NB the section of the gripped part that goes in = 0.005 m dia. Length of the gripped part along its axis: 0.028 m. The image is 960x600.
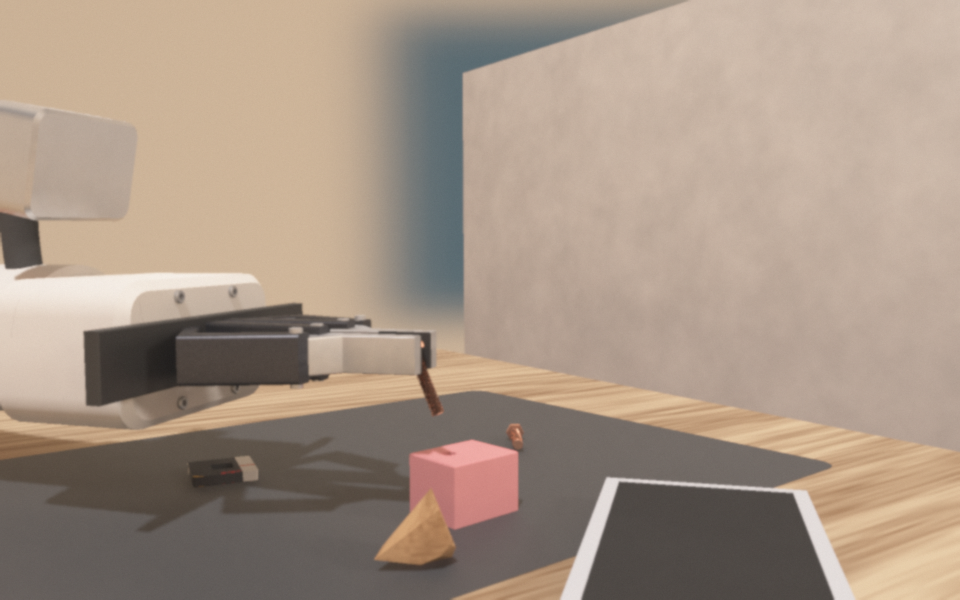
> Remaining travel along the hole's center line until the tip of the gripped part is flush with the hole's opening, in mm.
16.5 mm
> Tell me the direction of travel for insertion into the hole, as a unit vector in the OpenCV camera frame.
[0.00, 1.00, 0.07]
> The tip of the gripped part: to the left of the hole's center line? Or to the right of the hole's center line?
left
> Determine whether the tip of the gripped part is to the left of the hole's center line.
yes
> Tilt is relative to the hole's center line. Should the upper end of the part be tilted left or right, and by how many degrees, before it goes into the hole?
Right, 21 degrees
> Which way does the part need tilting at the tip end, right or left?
Left
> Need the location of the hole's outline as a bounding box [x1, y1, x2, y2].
[440, 451, 456, 455]
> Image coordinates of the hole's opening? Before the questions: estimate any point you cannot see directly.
(448, 453)
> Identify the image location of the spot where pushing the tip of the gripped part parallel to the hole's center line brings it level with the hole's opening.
(438, 459)
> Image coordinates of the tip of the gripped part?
(438, 413)
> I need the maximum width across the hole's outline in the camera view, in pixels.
15
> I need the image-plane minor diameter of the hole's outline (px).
4
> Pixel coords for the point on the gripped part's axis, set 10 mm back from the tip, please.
(427, 387)
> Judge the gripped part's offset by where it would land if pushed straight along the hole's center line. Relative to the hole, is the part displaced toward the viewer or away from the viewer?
Toward the viewer
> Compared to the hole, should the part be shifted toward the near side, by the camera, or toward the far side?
Toward the far side, 8.0 mm.
